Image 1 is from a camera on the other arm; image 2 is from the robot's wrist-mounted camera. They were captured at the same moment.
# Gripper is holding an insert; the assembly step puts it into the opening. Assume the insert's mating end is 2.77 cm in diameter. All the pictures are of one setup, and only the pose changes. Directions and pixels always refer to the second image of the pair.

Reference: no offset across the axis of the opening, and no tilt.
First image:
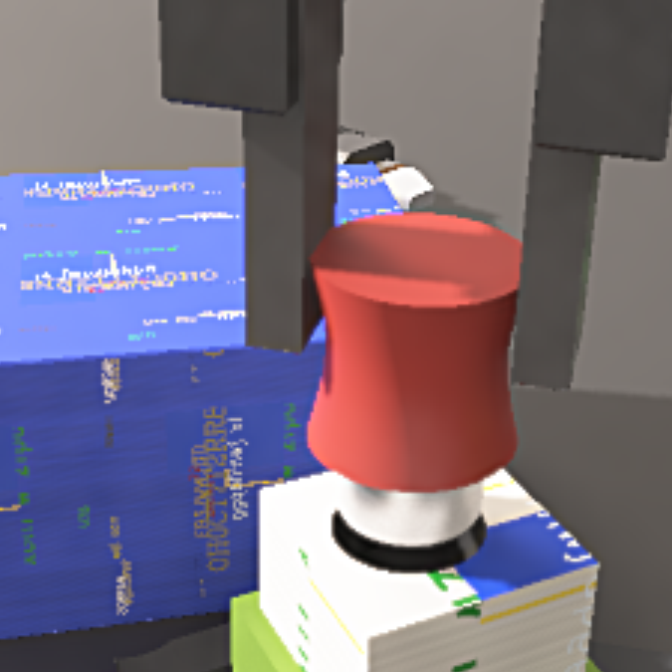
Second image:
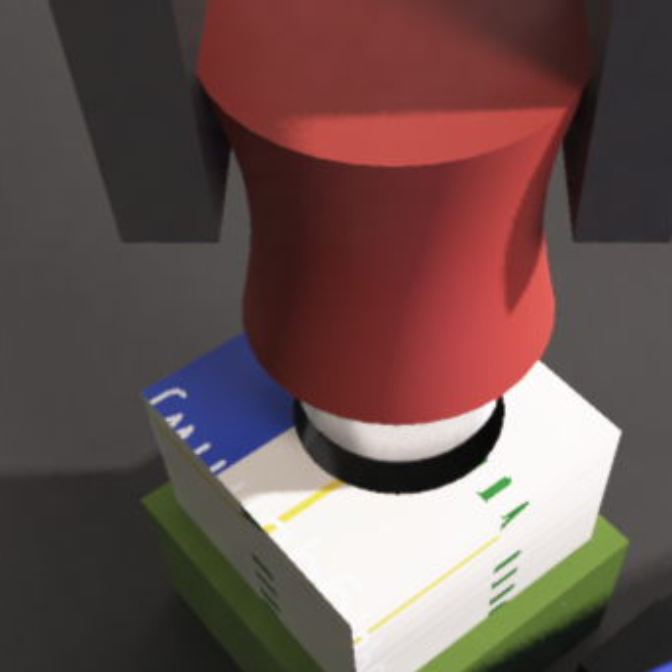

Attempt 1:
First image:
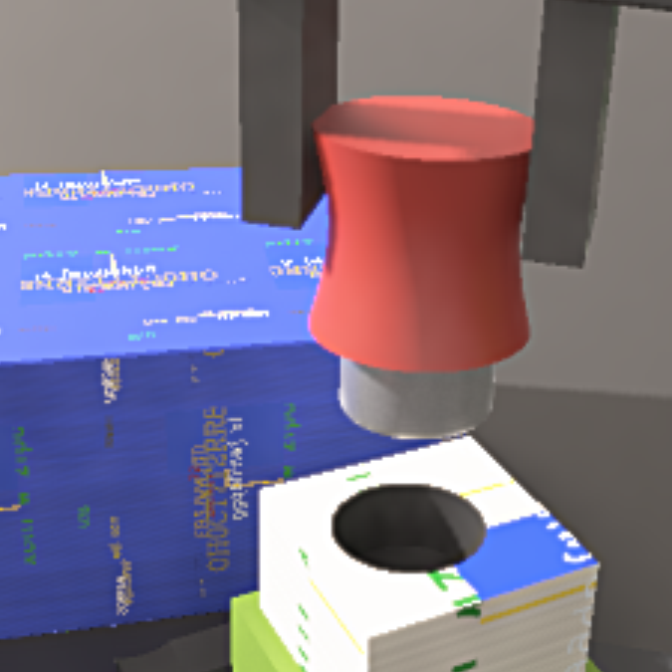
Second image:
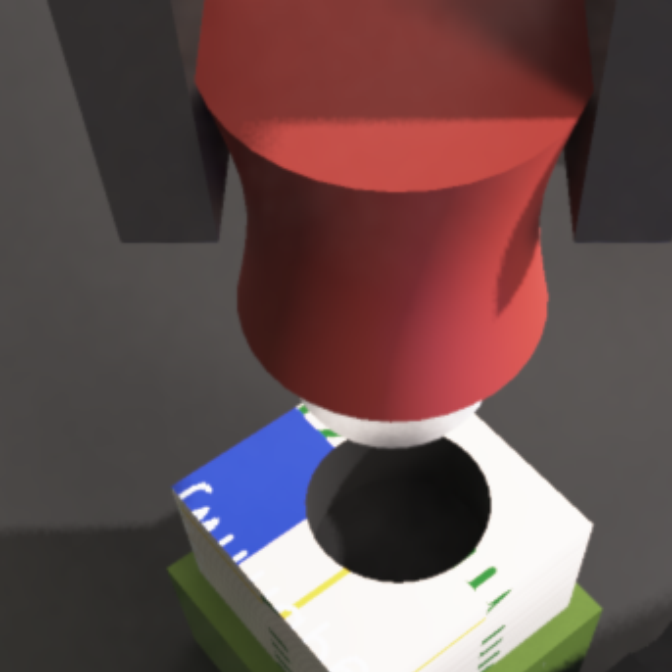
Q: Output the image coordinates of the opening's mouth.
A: (398, 501)

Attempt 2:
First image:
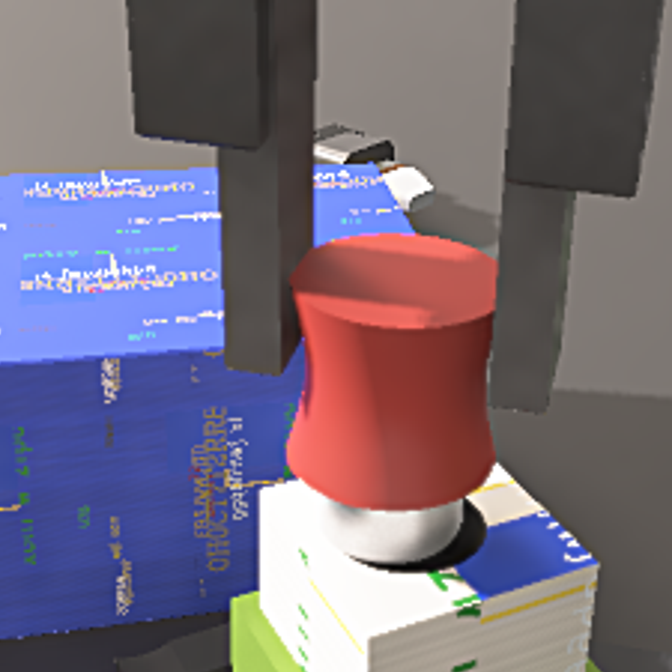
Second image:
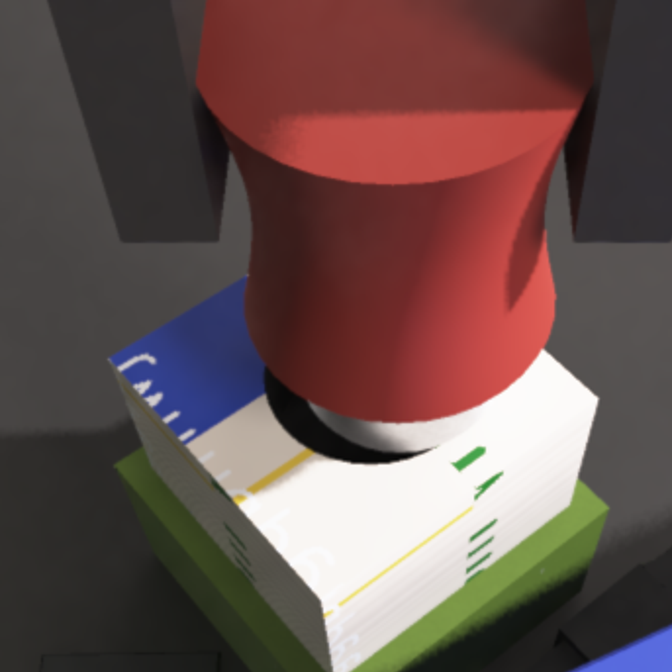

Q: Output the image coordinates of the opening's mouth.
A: (372, 373)
